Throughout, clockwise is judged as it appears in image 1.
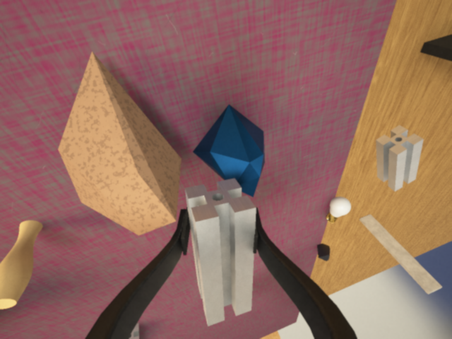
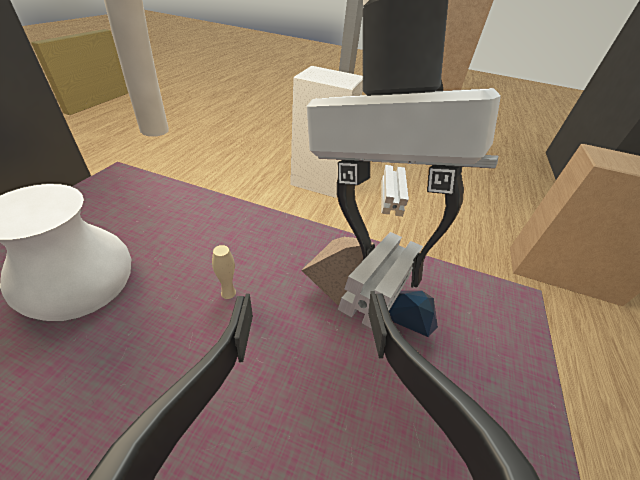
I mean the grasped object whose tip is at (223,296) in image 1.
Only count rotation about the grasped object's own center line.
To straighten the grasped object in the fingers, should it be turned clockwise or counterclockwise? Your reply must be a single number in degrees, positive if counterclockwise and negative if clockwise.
-16
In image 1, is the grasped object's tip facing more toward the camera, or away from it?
Away
